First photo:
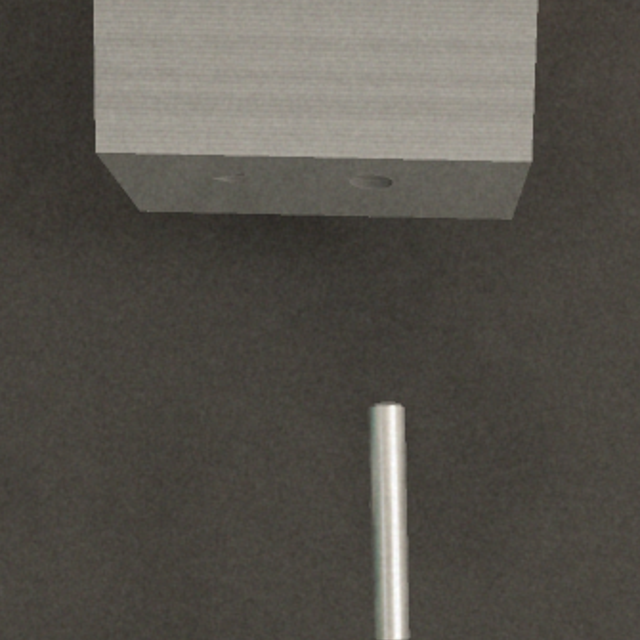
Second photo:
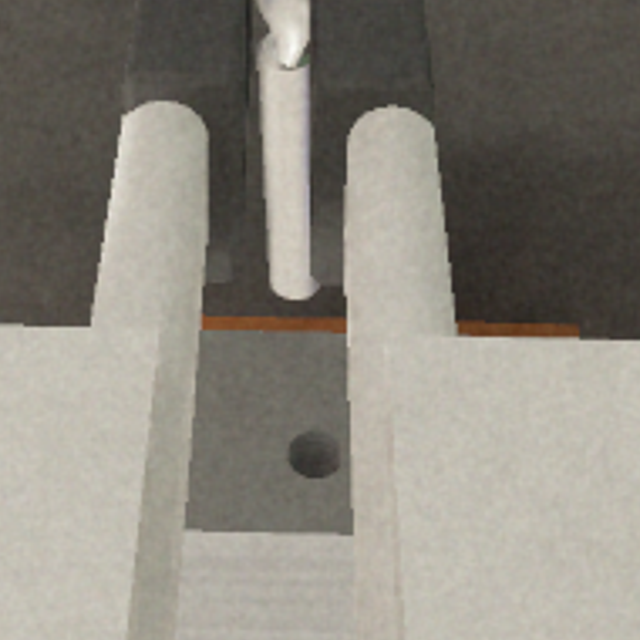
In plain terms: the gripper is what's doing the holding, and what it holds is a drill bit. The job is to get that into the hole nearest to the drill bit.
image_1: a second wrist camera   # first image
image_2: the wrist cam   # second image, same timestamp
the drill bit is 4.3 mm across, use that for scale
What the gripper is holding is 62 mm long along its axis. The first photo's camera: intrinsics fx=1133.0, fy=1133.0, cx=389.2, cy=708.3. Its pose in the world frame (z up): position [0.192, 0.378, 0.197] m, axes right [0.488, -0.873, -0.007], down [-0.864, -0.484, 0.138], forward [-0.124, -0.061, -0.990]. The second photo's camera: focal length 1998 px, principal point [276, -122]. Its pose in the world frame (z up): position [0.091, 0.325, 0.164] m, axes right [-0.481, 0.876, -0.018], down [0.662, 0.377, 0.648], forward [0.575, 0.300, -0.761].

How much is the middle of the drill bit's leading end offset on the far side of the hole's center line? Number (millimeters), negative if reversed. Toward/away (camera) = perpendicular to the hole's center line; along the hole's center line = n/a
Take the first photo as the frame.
-0.1
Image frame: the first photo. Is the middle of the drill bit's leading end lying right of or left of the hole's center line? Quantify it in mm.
Right, 2.2 mm
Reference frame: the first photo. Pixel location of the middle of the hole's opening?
[371, 182]
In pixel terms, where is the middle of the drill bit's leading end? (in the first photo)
[386, 404]
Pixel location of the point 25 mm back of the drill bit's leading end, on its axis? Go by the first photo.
[390, 619]
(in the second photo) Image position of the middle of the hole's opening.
[315, 454]
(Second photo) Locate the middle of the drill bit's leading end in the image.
[296, 281]
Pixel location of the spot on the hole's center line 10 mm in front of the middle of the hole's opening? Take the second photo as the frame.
[318, 387]
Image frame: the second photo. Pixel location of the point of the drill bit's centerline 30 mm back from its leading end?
[286, 22]
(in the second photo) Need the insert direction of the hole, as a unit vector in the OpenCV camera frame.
[-0.02, 0.76, 0.65]
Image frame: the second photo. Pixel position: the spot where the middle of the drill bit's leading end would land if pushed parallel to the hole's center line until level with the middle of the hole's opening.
[290, 454]
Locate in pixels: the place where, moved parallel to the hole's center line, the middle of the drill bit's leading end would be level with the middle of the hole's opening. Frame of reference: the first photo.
[390, 182]
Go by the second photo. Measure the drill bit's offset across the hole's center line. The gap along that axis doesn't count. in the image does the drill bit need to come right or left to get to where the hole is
right
